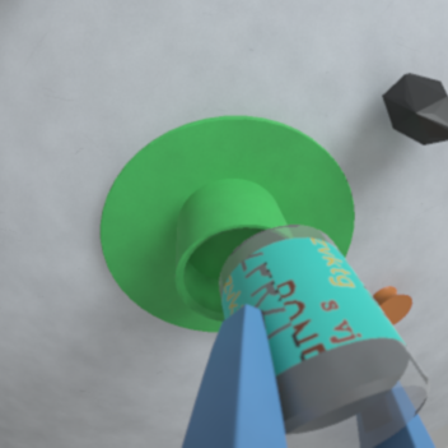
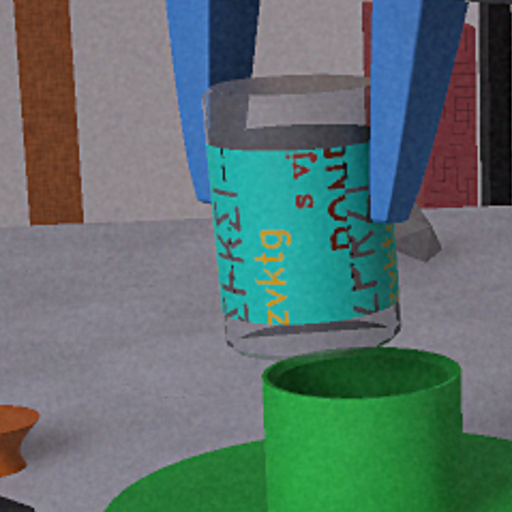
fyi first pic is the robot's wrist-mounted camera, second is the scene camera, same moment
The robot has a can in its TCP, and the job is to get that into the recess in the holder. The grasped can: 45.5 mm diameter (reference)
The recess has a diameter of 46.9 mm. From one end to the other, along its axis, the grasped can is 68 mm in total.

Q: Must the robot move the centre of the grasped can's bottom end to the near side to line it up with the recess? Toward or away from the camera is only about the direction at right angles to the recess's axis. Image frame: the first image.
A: No
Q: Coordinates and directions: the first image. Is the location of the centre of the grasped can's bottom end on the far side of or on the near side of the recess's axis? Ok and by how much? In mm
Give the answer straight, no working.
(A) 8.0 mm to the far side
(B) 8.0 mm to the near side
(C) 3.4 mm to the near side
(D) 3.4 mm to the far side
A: B
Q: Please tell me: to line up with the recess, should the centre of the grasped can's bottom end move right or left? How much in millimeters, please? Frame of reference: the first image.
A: 15.0 mm left
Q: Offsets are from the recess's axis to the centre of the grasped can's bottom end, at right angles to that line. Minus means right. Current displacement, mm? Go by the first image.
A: -15.0 mm
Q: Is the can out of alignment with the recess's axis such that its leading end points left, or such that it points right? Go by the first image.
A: Left
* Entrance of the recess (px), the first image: x=240, y=278
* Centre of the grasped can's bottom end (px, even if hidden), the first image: x=279, y=273
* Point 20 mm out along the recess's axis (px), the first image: x=247, y=312
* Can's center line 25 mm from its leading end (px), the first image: x=300, y=321
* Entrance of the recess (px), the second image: x=362, y=371
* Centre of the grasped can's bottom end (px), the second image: x=314, y=339
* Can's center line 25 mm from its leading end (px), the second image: x=307, y=247
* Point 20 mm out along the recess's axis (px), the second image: x=360, y=301
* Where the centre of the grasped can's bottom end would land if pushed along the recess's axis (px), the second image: x=316, y=385
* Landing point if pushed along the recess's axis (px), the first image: x=272, y=254
